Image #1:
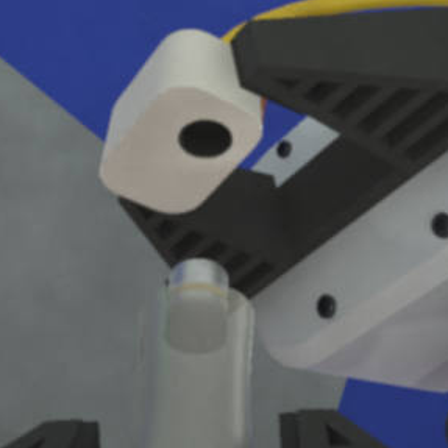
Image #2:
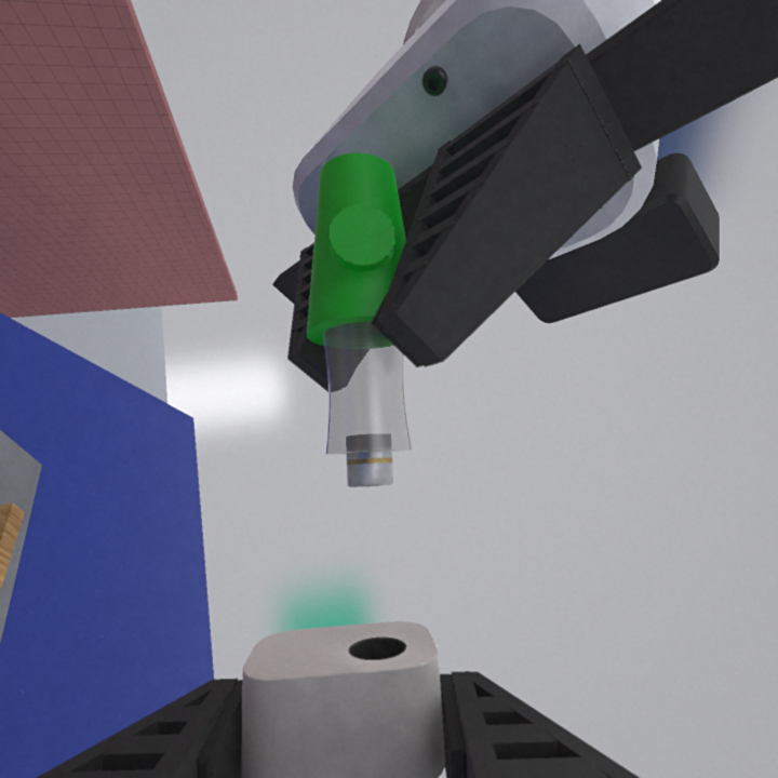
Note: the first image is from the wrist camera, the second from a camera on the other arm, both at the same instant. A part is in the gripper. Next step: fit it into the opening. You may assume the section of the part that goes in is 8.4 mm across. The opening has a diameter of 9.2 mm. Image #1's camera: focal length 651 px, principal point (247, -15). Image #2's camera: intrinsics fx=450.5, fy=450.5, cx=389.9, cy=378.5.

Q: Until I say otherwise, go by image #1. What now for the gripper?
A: It's lined up and straight, so push it straight in.
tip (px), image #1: (198, 275)
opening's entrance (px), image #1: (205, 139)
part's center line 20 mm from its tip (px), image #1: (191, 429)
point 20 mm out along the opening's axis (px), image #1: (200, 235)
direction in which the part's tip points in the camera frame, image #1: [-0.02, -0.54, 0.84]
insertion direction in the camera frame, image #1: [-0.02, -0.54, 0.84]
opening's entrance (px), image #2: (377, 647)
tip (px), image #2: (370, 485)
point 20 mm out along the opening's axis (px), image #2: (372, 524)
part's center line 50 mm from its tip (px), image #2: (359, 230)
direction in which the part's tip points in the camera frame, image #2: [0.05, 0.98, -0.19]
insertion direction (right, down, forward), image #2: [0.05, 0.98, -0.19]
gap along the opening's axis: 27 mm
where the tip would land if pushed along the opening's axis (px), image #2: (377, 647)
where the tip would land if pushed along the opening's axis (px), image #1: (205, 139)
